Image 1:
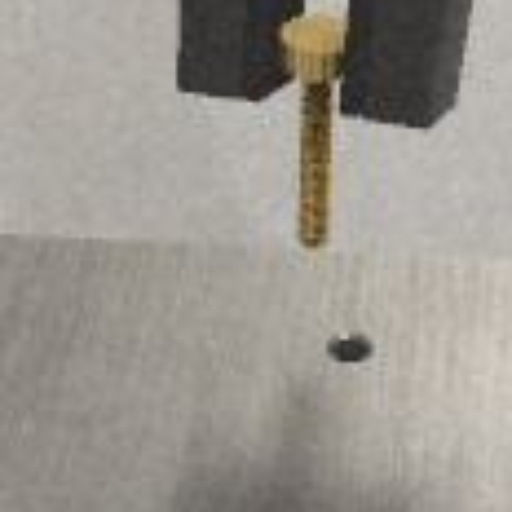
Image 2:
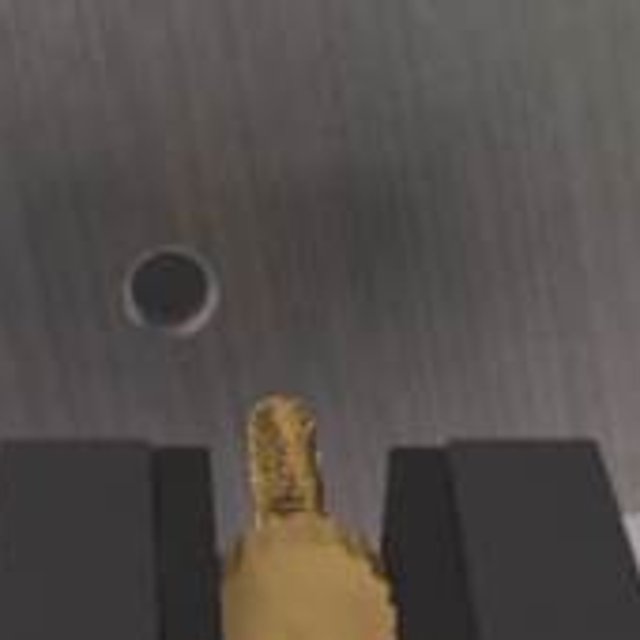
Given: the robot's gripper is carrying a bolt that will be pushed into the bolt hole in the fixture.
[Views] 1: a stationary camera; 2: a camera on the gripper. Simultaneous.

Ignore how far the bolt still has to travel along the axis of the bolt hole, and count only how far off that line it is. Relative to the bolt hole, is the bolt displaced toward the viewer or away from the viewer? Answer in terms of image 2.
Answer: Away from the viewer
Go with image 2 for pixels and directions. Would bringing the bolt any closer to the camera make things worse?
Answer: No
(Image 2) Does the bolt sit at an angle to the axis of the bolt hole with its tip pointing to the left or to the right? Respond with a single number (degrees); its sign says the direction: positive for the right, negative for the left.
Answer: 2.0
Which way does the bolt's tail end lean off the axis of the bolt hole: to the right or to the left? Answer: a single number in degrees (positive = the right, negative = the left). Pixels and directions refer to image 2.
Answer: -2.0
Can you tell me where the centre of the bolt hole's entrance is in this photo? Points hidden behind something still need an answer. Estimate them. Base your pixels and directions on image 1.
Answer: [349, 347]
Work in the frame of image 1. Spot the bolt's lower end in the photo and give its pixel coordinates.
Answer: [313, 241]
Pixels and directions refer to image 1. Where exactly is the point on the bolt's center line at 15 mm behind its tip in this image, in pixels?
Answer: [317, 105]
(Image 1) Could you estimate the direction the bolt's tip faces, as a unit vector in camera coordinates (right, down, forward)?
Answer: [-0.02, 0.88, 0.47]
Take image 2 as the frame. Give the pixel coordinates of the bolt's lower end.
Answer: [280, 426]
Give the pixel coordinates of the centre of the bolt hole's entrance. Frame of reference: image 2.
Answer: [170, 291]
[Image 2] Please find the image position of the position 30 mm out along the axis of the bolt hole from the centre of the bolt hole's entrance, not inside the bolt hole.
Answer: [202, 523]
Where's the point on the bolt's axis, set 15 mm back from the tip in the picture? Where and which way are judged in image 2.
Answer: [294, 552]
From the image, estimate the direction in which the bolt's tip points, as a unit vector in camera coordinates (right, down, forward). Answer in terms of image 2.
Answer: [0.04, -0.33, 0.94]
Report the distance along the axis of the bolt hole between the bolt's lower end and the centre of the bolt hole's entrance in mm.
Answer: 8.7 mm
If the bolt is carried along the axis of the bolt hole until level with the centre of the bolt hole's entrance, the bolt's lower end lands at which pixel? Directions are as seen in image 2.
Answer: [266, 365]
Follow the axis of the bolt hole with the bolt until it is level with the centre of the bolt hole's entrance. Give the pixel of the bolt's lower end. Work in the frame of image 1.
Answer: [314, 316]
